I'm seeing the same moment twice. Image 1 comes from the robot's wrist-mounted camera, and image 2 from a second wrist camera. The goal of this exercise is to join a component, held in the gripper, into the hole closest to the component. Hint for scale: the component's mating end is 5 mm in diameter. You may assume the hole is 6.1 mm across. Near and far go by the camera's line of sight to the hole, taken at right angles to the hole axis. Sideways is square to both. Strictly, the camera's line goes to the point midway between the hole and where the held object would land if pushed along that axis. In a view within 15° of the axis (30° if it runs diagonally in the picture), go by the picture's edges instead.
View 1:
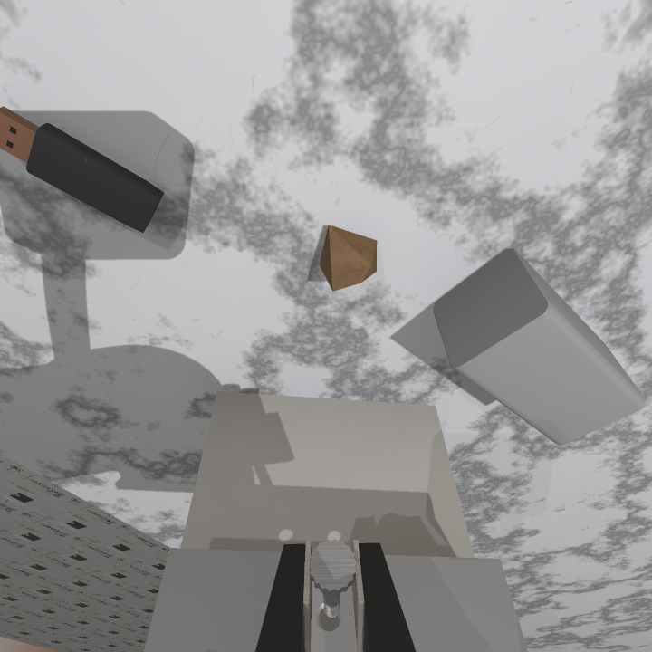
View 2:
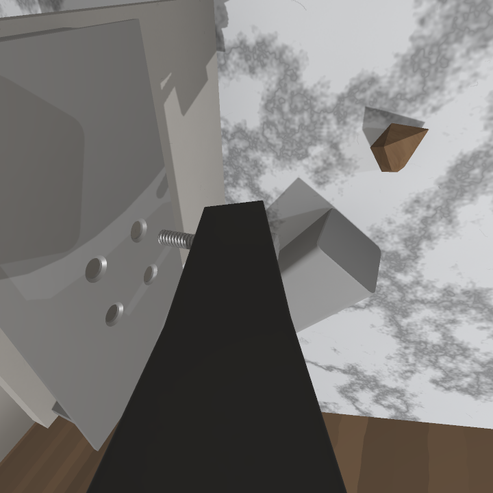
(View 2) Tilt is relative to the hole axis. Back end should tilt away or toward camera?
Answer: away
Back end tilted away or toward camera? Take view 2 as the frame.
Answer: toward
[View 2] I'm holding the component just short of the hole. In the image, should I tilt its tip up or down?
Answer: Up
